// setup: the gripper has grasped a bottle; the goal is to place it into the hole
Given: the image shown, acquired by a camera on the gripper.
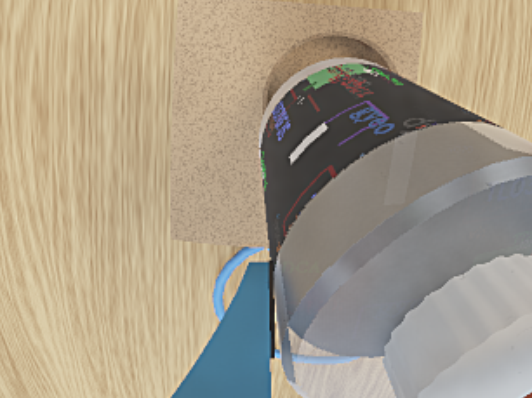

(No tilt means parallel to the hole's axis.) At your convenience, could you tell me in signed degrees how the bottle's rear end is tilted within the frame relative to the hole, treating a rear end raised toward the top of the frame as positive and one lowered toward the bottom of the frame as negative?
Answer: -1.6°

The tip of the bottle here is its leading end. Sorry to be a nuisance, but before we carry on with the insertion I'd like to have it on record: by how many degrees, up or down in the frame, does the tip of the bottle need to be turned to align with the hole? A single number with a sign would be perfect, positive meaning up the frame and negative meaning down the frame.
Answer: -1.6°

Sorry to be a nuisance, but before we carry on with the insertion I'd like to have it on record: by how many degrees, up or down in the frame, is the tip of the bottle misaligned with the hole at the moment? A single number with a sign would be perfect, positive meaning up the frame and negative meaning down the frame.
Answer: +1.6°

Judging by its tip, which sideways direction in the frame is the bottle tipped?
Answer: Left

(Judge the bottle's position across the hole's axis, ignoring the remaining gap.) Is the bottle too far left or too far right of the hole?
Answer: left

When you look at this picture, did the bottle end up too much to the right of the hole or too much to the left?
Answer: left

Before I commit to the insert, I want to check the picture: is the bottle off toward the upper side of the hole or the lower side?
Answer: It's off toward the lower side in the picture.
